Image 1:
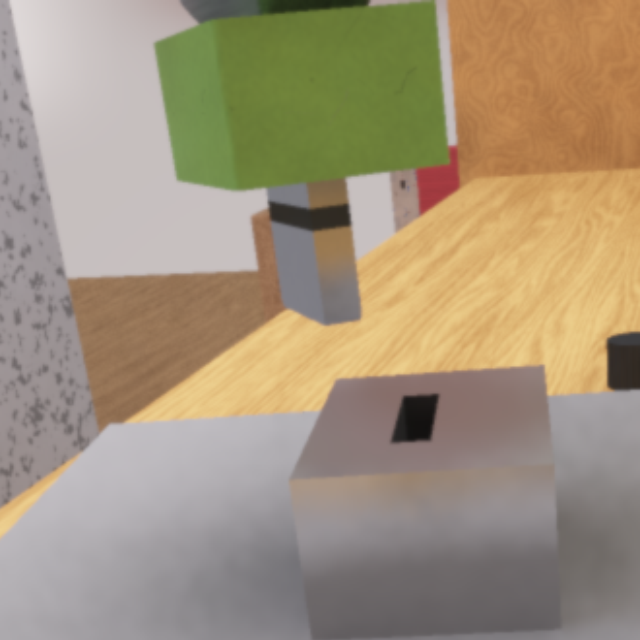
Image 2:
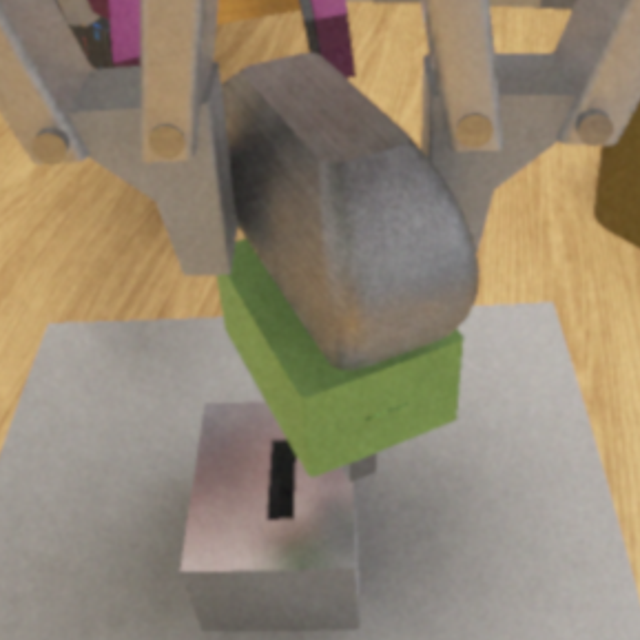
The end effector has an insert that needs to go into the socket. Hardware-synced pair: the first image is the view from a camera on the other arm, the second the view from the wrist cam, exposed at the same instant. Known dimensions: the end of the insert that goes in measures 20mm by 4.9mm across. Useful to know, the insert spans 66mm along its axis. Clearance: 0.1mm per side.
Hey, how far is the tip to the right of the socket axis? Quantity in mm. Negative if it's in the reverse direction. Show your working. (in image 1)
Tip at (320,313), socket at (416,417)
Gap along the axis ≈ 13.7 mm
Pushed straight in, it lands at (333,415)
Its miss has a component of 82.1 px to the left
Scale that way ≈ 7.58 px/mm
Offset = 82.1 / 7.58 = 10.8 mm
Final answer: -10.8
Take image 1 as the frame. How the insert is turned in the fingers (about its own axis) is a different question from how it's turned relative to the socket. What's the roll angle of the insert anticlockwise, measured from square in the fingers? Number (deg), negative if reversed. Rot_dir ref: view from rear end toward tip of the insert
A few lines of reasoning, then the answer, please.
Across its tip, its midline runs from (303,316) to (337,310)
Square in the fingers, that would run from (303,314) to (338,311)
So it's rolled about 25° anticlockwise
Final answer: 25
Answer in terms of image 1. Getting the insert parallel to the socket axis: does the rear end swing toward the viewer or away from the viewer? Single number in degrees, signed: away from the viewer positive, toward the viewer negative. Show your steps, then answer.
If it were straight, the insert would be seen about 78° from end-on
It's seen about 81° from end-on
Its rear end leans 81 - 78 = 3° away from the viewer, so its tip points toward the viewer
Final answer: -3
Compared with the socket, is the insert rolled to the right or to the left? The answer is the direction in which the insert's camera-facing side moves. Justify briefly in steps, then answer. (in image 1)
Across its tip, its midline runs from (303,316) to (337,310)
Matched to the socket, that would run from (303,314) to (338,311)
So it's rolled about 25° to the right
Final answer: Right
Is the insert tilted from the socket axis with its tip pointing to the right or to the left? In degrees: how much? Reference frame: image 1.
Right, 1°
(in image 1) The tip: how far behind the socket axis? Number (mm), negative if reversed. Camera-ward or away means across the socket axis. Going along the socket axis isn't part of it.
4.8
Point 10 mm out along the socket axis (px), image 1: (409,341)
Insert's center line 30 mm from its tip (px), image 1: (288,62)
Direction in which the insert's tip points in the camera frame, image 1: [0.10, 0.92, 0.38]
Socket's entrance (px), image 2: (282,478)
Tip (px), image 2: (338,439)
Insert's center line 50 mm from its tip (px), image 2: (324,203)
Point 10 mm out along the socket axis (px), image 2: (276,442)
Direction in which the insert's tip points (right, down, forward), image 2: [0.02, 0.78, 0.62]
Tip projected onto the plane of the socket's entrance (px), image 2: (342,489)
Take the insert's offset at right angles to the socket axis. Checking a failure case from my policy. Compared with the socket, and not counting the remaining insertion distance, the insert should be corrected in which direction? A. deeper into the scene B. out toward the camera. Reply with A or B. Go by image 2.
A
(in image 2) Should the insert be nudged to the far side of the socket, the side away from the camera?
Yes
